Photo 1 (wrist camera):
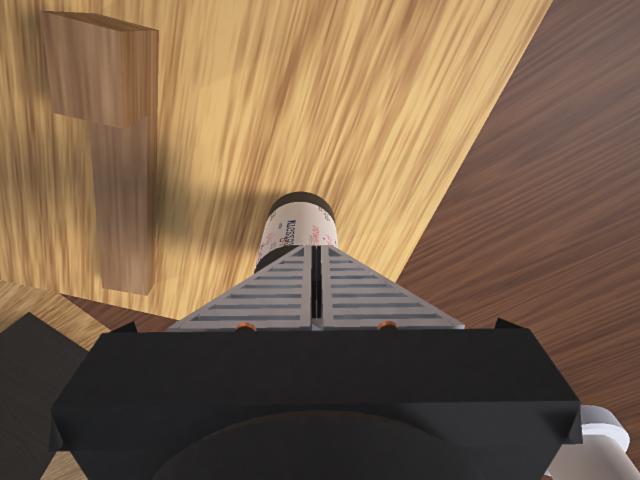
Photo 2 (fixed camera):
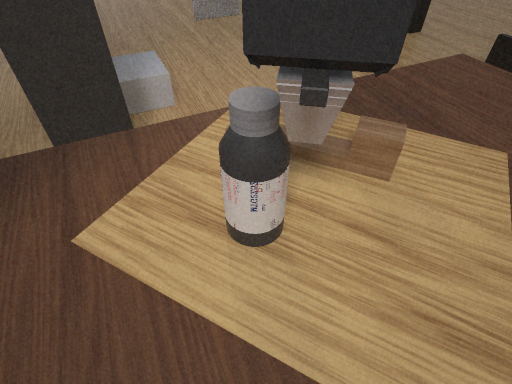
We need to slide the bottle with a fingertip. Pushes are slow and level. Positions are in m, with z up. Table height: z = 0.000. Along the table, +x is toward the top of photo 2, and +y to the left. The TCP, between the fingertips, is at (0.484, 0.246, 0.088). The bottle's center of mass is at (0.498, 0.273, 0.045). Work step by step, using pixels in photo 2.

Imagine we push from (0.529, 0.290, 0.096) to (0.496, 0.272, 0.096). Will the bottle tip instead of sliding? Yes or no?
Center of mass: (254, 179)
Path: (227, 84) to (257, 110)
The push is 0.096 m up, and the edge of the base is 0.022 m past the center of mass.
Tipping takes table friction over about 0.2, and most tables have more.
Answer: Yes
